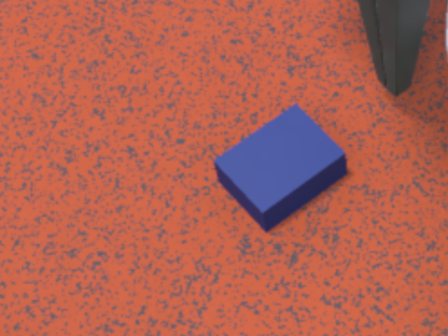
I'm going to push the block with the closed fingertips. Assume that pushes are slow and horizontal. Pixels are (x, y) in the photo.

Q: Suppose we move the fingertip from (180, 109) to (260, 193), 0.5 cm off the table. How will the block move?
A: It slides, and turns counterclockwise by about 45° (seen from above).
